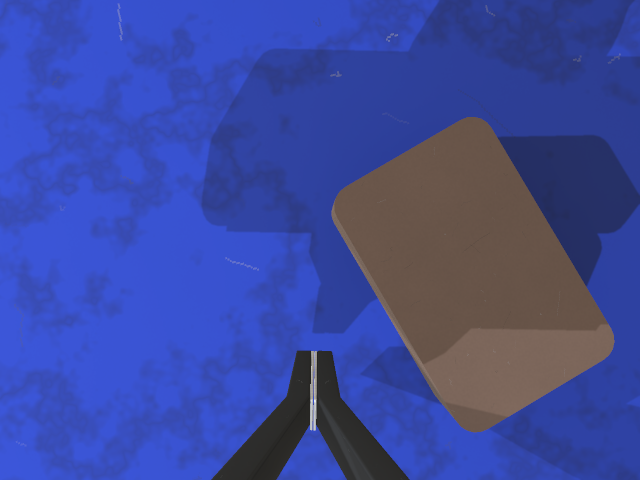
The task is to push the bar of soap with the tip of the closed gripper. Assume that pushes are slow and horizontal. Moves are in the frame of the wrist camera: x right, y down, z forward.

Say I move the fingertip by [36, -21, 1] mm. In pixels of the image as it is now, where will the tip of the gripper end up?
[422, 300]

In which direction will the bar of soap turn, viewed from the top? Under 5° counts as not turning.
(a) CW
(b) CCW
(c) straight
c

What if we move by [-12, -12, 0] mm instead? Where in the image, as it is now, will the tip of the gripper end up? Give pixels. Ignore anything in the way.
[277, 329]

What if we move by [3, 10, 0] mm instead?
[323, 395]

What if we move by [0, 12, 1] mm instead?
[314, 398]

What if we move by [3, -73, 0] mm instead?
[321, 147]
